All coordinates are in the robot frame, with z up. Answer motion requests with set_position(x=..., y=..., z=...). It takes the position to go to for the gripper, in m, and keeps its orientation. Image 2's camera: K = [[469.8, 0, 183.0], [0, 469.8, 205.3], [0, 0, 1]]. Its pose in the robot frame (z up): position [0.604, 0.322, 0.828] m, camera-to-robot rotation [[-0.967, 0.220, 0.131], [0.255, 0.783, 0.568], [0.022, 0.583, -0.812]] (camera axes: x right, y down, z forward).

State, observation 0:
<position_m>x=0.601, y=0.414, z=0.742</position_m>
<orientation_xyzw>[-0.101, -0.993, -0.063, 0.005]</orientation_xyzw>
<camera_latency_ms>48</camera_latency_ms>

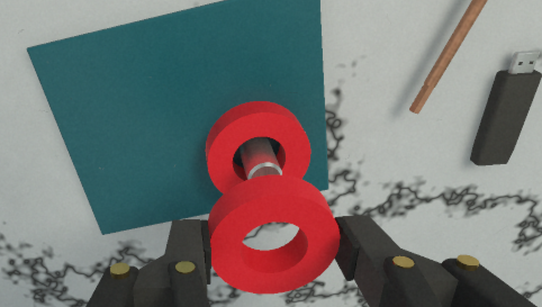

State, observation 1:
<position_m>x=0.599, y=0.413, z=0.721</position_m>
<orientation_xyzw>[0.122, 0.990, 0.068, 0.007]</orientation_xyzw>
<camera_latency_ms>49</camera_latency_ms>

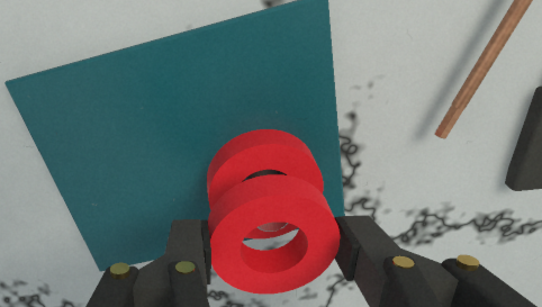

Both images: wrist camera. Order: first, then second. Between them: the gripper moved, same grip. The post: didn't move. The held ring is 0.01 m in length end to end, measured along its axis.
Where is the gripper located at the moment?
x=0.599, y=0.413, z=0.721
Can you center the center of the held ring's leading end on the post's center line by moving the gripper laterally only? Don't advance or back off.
set_position(x=0.597, y=0.412, z=0.721)
